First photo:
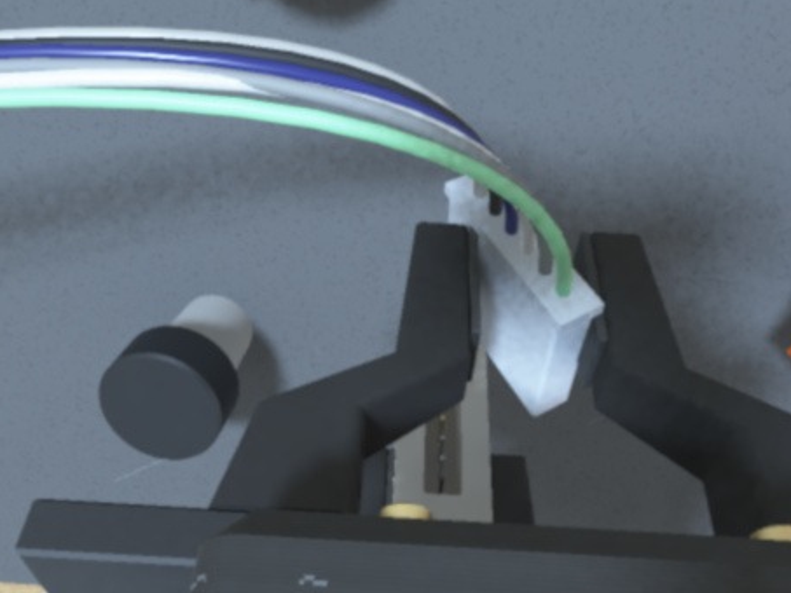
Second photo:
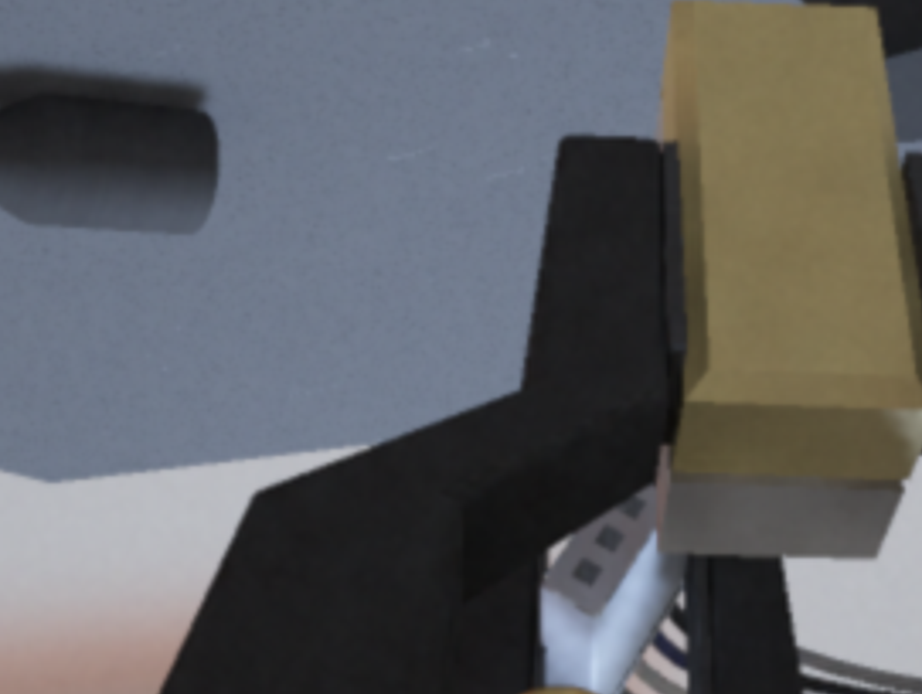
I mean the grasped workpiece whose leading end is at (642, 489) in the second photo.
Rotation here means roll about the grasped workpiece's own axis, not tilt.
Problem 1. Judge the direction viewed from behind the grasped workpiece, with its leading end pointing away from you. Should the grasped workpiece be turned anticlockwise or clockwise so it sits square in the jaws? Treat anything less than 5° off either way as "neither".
clockwise
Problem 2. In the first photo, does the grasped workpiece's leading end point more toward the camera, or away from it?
away
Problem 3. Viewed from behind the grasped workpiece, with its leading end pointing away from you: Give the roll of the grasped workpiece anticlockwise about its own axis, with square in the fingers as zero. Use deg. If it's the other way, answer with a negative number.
+31
